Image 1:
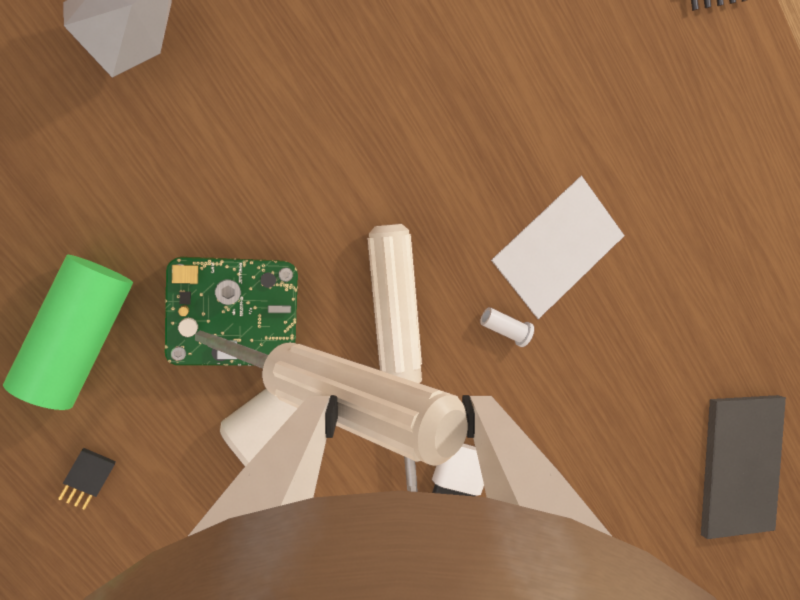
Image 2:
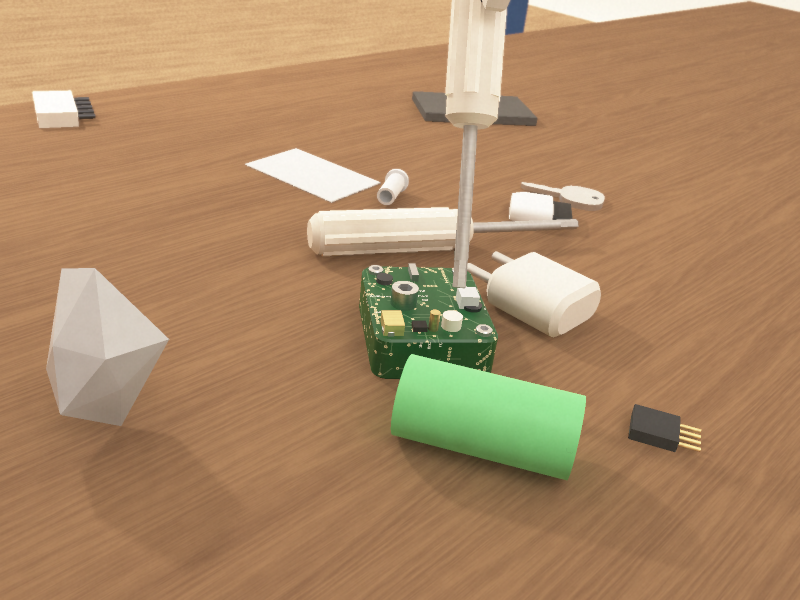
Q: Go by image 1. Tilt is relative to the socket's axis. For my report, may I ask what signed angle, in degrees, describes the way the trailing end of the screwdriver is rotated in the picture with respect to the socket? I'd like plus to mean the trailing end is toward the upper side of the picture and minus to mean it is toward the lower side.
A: -4°
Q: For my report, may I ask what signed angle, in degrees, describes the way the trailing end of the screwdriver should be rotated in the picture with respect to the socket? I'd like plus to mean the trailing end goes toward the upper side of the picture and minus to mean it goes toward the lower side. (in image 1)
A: +4°
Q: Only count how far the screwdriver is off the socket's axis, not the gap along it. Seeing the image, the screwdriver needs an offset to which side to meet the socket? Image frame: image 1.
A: The right
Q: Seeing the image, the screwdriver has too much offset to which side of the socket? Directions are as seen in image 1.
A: The left
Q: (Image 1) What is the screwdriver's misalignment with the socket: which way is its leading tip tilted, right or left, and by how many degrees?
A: Left, 28 degrees
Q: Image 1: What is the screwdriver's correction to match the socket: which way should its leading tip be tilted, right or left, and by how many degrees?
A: Right, 28 degrees
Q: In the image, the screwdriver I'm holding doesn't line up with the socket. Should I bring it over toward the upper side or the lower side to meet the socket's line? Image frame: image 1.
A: upper
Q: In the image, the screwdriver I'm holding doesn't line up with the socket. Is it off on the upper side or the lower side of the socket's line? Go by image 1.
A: lower
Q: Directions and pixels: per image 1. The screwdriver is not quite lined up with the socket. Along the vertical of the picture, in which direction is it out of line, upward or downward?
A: Downward
